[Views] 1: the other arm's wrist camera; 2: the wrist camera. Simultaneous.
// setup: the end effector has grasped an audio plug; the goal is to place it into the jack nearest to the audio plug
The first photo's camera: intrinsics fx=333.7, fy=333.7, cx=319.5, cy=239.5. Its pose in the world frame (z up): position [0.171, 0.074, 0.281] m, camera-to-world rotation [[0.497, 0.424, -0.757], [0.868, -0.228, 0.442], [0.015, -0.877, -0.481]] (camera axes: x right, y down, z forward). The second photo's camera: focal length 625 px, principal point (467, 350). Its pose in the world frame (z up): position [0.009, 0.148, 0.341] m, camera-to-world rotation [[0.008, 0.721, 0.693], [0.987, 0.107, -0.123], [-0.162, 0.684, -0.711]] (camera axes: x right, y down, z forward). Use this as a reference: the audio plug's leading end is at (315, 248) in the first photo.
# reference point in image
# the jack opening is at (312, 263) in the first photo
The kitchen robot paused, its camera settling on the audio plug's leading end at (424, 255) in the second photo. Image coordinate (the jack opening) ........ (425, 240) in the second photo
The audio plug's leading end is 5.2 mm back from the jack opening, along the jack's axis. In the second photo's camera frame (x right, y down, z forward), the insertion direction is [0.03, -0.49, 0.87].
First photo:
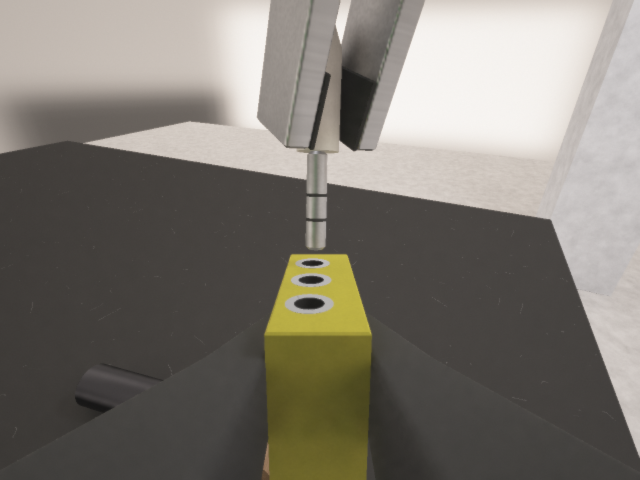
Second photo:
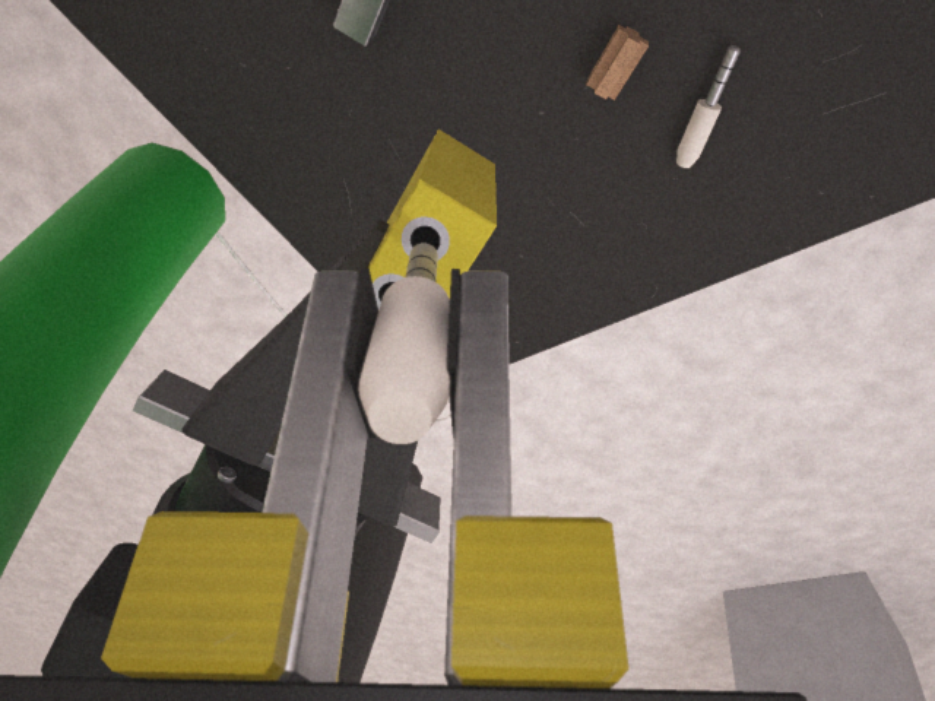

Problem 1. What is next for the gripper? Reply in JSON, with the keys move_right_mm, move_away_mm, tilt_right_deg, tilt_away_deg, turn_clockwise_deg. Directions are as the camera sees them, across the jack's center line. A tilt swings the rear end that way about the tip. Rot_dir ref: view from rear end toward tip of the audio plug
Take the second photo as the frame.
{"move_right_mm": -0.6, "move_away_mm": -1.6, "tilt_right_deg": -2, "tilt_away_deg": 2, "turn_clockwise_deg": 0}
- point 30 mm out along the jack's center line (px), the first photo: (312, 169)
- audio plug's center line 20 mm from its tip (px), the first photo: (316, 185)
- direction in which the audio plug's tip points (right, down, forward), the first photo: [-0.02, 0.99, 0.17]
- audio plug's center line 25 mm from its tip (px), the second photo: (417, 298)
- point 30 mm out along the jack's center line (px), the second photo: (411, 293)
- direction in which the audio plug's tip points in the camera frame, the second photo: [-0.01, -0.46, 0.89]
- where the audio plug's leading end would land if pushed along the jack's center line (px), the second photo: (426, 247)
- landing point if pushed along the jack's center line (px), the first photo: (315, 264)
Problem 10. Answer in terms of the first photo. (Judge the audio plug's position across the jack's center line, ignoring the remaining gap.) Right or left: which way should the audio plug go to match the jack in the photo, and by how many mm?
Left, 1.0 mm
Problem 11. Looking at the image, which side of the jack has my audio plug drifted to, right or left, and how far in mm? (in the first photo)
Right, 1.0 mm
